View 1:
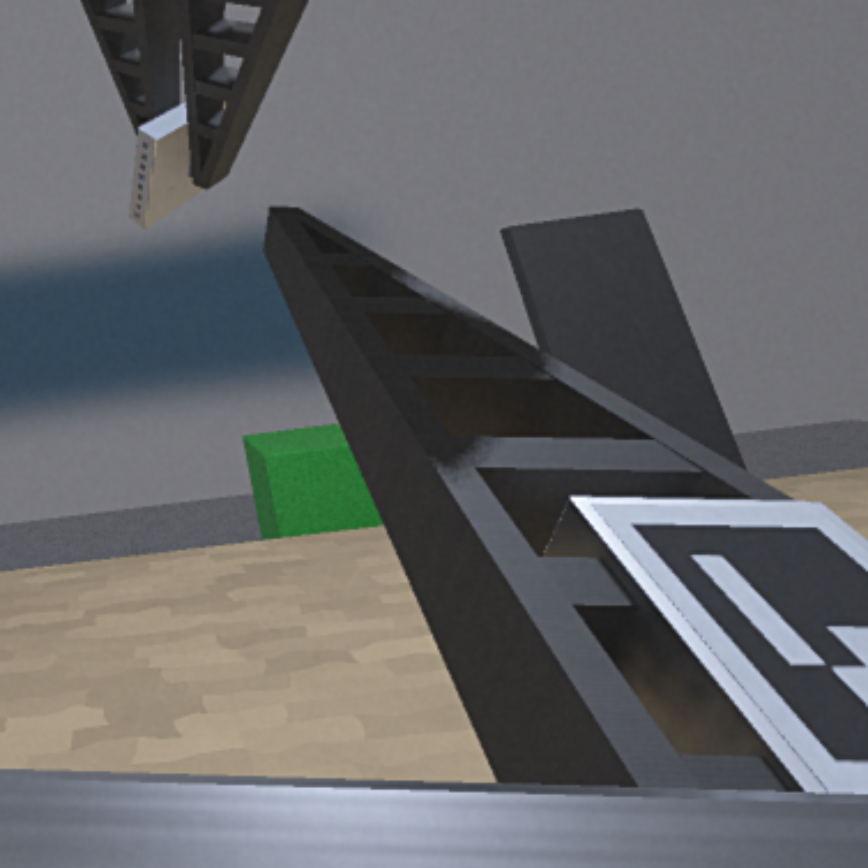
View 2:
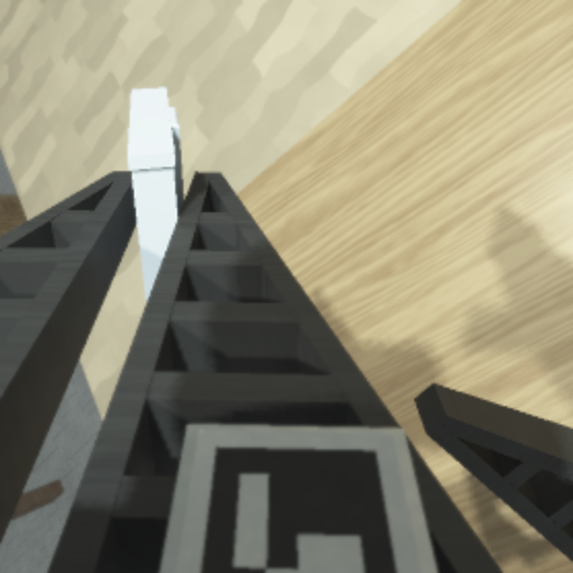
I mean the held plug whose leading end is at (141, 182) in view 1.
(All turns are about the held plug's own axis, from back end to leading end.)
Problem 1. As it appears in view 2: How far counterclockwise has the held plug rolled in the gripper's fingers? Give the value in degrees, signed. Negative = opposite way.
+13
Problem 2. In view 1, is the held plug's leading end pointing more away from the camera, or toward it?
Toward
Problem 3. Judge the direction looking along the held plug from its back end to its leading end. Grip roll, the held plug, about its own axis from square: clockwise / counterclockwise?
Counterclockwise
